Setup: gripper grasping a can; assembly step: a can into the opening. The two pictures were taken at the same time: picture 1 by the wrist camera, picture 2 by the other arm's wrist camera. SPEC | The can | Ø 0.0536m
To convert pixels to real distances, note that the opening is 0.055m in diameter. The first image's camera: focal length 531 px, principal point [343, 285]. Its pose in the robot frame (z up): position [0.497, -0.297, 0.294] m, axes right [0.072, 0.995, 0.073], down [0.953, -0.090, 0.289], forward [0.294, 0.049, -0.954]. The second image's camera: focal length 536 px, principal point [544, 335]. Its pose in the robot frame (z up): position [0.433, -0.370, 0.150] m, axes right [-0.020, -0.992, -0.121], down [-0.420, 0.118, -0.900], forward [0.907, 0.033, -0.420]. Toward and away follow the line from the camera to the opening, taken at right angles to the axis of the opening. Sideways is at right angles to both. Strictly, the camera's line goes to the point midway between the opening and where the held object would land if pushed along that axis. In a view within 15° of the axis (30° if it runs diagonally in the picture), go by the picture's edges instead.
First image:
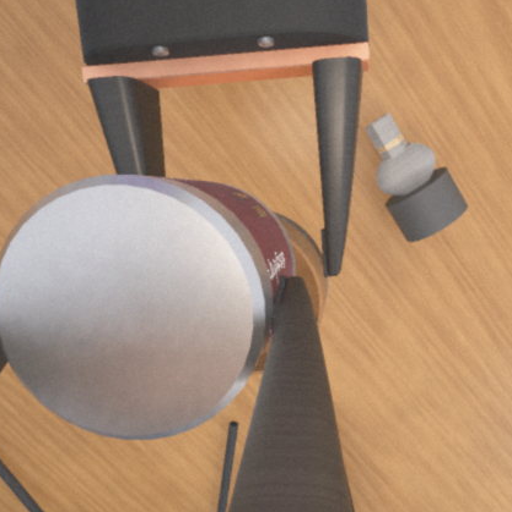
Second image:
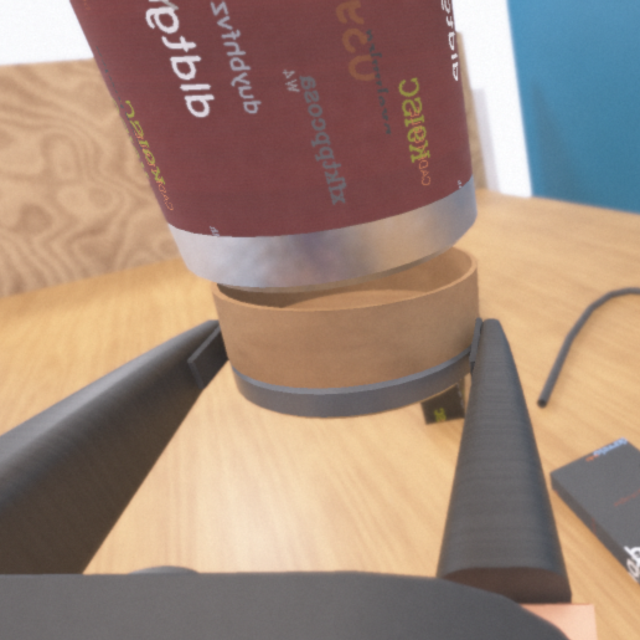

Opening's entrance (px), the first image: [240, 301]
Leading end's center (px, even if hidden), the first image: [211, 267]
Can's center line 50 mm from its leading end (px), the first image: [156, 297]
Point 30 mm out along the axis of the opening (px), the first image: [216, 336]
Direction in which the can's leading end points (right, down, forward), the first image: [0.00, -0.17, 0.99]
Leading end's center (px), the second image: [342, 233]
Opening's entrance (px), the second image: [352, 266]
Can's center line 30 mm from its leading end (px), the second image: [297, 63]
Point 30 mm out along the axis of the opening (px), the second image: [332, 127]
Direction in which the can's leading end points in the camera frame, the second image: [0.05, 0.85, 0.53]
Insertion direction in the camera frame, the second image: [0.00, 0.92, 0.40]
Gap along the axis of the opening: 11.3 mm
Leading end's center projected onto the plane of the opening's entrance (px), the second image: [350, 288]
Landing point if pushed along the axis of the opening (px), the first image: [221, 257]
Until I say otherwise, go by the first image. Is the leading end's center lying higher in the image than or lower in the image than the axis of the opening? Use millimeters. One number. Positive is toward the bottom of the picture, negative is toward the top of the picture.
-15.5
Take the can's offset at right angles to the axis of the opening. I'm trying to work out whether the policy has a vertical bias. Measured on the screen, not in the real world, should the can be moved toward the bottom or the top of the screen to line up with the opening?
Bottom
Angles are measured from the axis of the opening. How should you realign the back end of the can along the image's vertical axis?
Tilt it down
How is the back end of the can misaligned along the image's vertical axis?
Tilted up
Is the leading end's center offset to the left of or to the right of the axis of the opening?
Left
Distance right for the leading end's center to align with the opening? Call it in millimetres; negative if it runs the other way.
5.5
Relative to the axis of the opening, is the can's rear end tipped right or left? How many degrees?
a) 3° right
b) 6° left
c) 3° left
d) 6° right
a
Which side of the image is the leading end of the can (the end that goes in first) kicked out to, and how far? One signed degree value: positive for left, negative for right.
3°
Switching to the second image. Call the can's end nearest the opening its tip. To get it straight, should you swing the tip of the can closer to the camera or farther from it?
closer
